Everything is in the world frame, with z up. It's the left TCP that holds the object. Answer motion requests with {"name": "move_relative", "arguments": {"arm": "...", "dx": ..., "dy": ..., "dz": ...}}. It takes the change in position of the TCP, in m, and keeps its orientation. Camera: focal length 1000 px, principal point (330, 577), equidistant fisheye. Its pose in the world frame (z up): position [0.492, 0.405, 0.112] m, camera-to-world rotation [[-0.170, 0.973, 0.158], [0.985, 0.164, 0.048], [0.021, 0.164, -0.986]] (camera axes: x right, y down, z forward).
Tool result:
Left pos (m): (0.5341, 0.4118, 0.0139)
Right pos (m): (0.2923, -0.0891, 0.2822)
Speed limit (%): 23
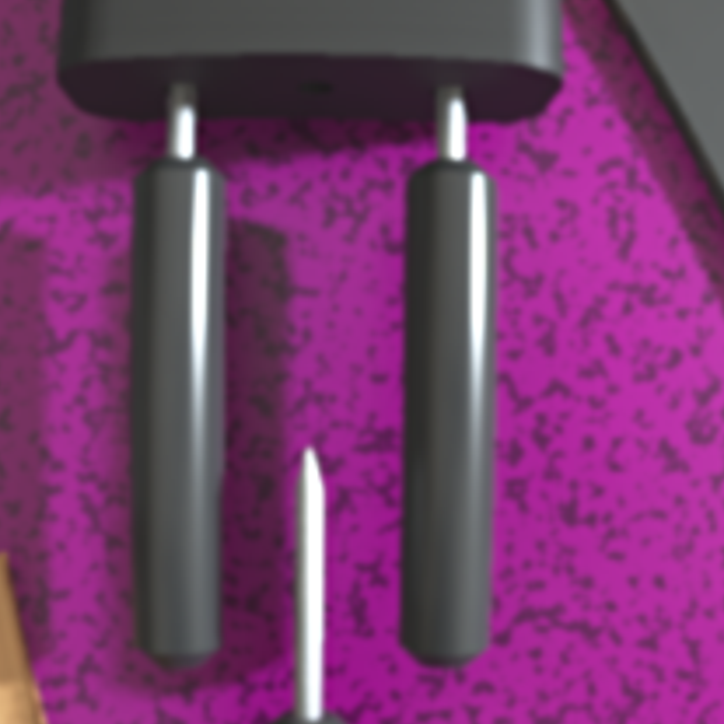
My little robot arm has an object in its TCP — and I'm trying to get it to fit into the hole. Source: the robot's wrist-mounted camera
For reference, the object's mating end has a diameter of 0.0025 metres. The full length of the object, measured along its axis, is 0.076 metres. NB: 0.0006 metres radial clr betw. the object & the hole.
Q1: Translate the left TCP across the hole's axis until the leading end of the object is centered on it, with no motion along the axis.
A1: {"name": "move_relative", "arguments": {"arm": "left", "dx": -0.0001, "dy": 0.0003, "dz": -0.0050}}
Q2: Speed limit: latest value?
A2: 23%
